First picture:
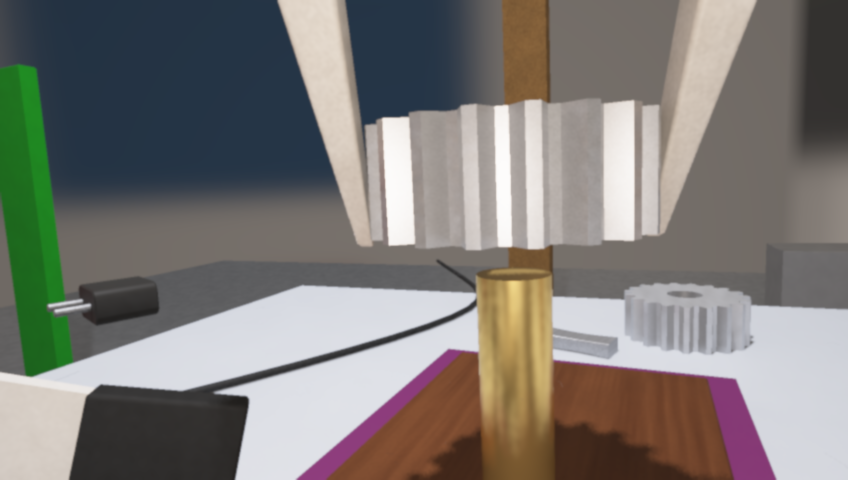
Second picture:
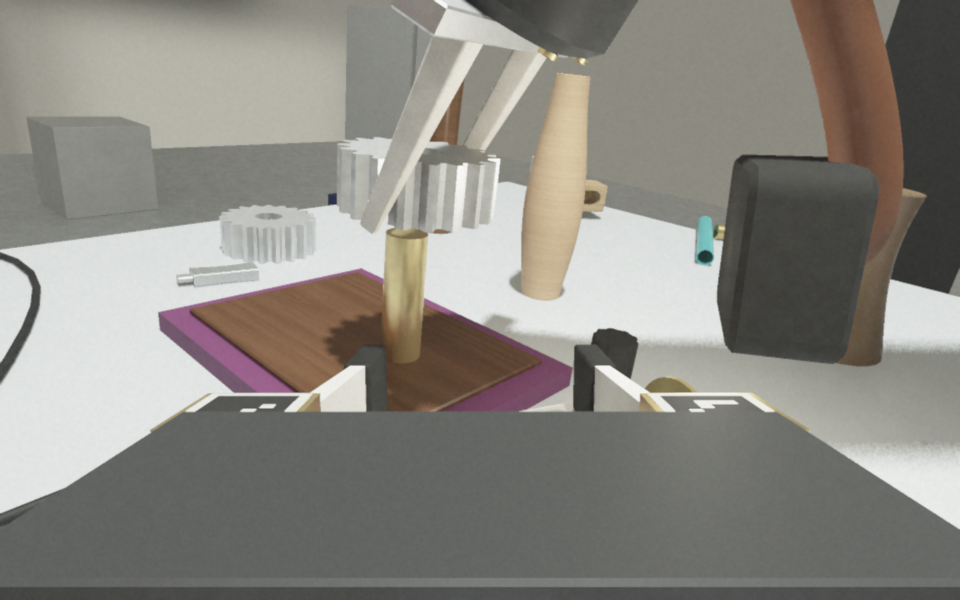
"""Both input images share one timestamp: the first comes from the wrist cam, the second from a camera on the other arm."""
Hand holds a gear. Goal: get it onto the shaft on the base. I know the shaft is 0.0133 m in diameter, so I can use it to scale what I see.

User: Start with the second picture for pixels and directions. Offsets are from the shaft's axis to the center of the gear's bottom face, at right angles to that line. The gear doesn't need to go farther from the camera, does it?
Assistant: Yes, it does.
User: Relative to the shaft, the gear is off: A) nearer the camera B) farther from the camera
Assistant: A
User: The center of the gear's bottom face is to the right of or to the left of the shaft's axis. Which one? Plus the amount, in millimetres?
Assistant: Right, 2.4 mm
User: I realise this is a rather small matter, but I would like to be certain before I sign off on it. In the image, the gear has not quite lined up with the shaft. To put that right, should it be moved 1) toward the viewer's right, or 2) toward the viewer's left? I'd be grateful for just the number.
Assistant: 2
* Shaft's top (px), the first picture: (513, 273)
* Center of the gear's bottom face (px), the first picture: (508, 230)
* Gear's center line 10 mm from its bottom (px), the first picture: (507, 171)
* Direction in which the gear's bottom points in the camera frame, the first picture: [0.04, 0.99, 0.11]
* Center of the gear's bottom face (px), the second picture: (416, 210)
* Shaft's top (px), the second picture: (407, 233)
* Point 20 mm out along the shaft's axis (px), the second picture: (410, 168)
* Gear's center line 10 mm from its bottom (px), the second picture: (418, 177)
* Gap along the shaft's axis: 8.0 mm
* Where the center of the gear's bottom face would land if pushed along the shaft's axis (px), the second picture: (414, 235)
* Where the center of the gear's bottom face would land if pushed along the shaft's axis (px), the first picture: (509, 277)
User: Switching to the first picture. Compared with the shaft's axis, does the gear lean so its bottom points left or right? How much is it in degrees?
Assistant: 0.0°
